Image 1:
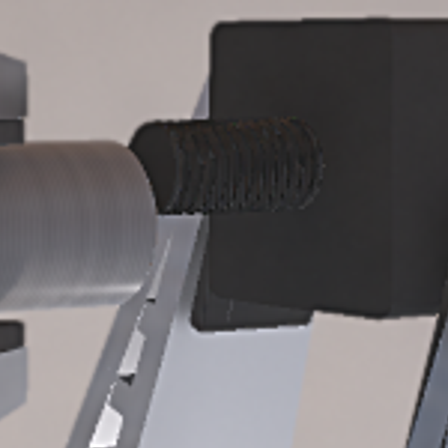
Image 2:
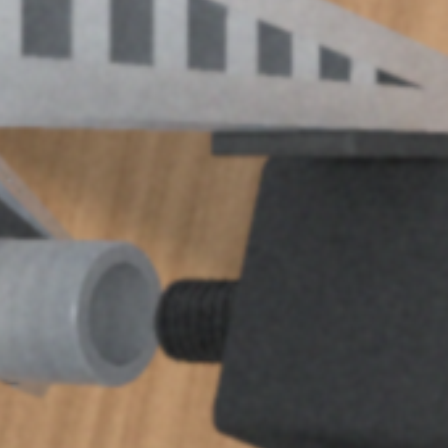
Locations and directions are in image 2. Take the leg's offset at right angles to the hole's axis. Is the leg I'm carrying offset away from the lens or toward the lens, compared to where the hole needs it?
It's offset away from the lens.
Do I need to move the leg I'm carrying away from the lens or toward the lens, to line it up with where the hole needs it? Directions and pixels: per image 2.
I need to move it toward the lens.
